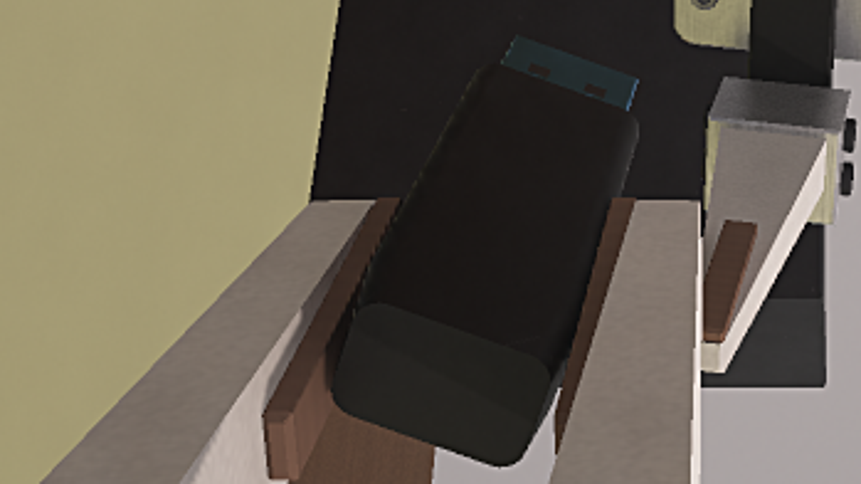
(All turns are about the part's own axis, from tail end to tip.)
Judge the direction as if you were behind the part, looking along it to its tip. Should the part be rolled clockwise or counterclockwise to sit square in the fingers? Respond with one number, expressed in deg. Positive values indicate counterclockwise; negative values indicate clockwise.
+21
